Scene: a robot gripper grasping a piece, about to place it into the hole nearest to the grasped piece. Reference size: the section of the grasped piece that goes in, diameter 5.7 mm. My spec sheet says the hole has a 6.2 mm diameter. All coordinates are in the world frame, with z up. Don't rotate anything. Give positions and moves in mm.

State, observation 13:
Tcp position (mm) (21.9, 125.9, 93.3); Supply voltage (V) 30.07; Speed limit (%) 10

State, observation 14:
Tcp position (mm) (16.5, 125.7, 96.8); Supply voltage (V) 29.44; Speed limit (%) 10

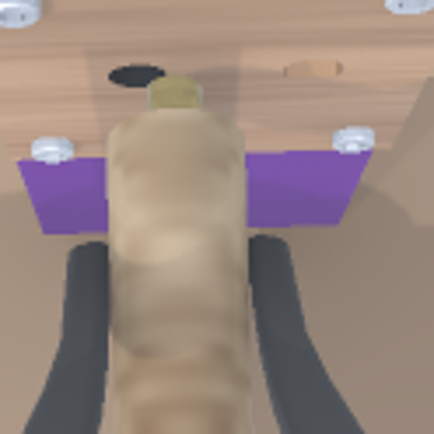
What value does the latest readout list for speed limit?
10%
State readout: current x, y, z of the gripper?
(16.5, 125.7, 96.8)
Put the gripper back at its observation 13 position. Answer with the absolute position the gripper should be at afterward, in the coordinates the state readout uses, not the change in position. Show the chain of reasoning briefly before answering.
Now at (16.5, 125.7, 96.8)
Move by (5.4, 0.2, -3.5)
x: 16.5 + 5.4 = 21.9
y: 125.7 + 0.2 = 125.9
z: 96.8 - 3.5 = 93.3
Answer: (21.9, 125.9, 93.3)
